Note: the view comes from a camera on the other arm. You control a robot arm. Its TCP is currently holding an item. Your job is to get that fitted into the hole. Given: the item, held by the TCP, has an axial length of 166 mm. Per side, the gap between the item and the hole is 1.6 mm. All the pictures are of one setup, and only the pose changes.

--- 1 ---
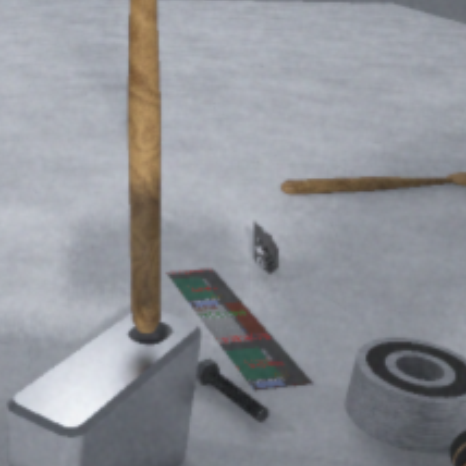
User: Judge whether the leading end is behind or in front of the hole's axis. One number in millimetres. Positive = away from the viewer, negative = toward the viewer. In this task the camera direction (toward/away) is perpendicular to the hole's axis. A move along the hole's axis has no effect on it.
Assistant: -8

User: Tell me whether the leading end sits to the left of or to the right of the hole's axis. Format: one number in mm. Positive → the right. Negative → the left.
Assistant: -1
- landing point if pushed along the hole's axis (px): (144,344)
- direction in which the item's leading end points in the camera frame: [0.06, 0.87, 0.49]

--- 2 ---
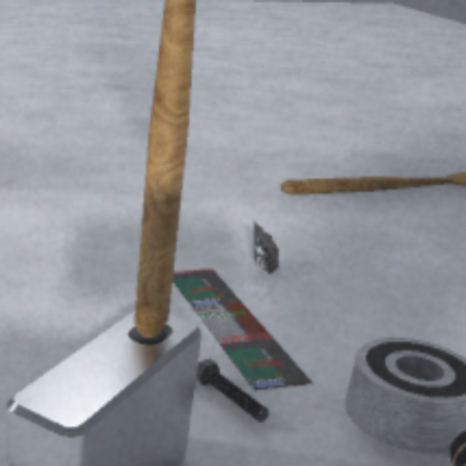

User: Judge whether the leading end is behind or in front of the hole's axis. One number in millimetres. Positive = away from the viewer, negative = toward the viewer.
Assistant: 0

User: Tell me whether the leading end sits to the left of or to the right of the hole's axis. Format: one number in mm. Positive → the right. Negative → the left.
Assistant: 0

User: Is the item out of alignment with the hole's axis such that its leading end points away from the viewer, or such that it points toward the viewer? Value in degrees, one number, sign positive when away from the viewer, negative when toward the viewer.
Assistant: 0.0
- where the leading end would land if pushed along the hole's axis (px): (150,332)
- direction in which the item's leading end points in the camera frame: [-0.03, 0.87, 0.50]
